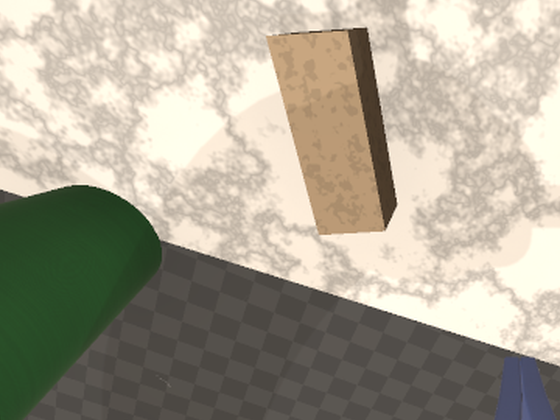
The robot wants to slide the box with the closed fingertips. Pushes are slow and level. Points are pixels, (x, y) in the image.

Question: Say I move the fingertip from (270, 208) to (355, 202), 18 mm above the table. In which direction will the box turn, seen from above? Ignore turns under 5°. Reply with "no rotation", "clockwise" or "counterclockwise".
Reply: counterclockwise
